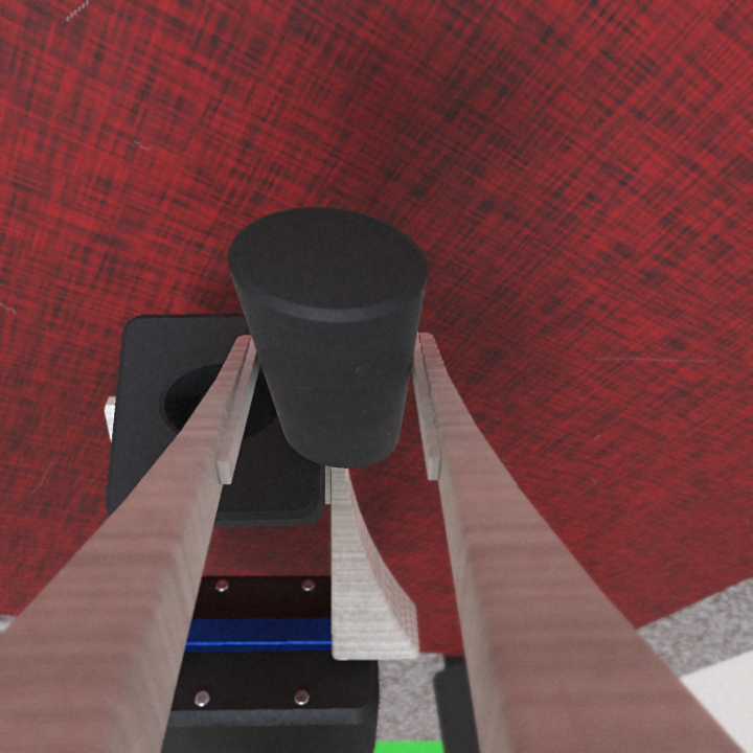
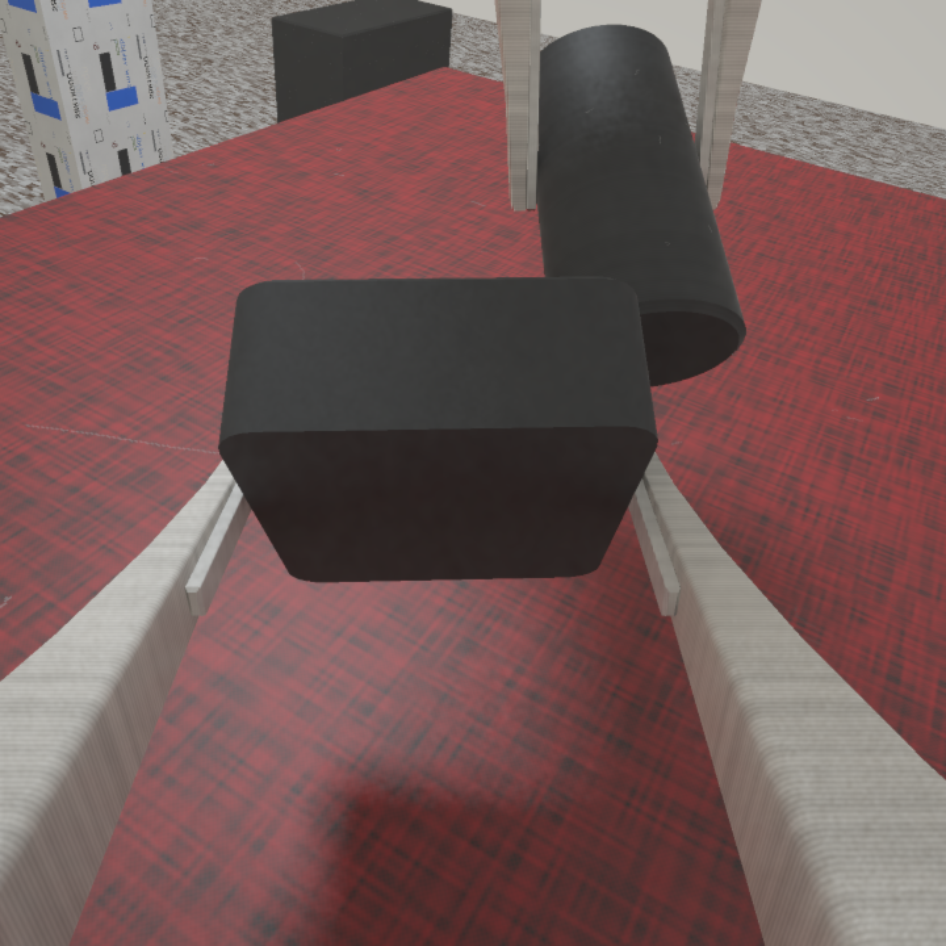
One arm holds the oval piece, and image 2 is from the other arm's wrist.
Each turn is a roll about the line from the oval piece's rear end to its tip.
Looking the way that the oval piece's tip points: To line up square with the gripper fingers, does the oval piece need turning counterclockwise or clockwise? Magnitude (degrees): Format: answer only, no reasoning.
Counterclockwise, 9°
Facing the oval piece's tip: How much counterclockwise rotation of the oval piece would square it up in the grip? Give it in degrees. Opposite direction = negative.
-9
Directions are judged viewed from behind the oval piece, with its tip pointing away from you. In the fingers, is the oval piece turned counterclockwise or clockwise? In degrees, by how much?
Clockwise, 9°
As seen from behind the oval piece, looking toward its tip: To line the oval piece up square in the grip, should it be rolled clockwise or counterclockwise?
Counterclockwise
